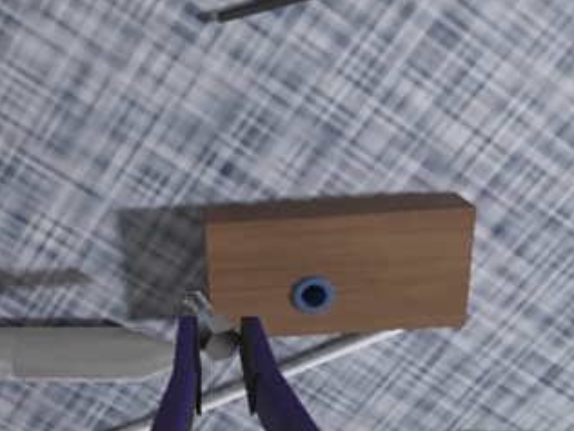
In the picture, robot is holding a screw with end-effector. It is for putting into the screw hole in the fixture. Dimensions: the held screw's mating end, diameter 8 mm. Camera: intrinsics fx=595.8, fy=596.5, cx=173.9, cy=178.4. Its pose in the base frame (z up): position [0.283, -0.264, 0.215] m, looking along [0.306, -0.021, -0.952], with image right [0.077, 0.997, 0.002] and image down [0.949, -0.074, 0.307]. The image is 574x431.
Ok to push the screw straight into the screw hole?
Not yet. Tilt the screw's back end 16 deg left and 7 deg to the near side, pivoting on its tip. Move the screw 43 mm right and 13 mm to the far side. Then guide it straight in.

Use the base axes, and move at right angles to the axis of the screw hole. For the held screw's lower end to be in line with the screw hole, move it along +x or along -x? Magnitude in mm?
+x, 4 mm

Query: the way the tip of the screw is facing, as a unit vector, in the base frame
[-0.06, -0.30, -0.95]

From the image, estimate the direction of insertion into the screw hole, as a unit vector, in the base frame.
[0.00, 0.00, -1.00]
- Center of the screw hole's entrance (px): (313, 296)
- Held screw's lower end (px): (193, 300)
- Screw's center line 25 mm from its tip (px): (218, 339)
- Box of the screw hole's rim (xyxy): [301, 284, 326, 307]
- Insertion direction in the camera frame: [0.00, -0.31, 0.95]
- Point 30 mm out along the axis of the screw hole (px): (334, 342)
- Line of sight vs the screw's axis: 37 deg
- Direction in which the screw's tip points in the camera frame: [-0.30, -0.33, 0.89]
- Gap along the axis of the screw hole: 4 mm
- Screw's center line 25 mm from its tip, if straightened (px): (196, 338)
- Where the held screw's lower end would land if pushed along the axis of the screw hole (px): (193, 294)
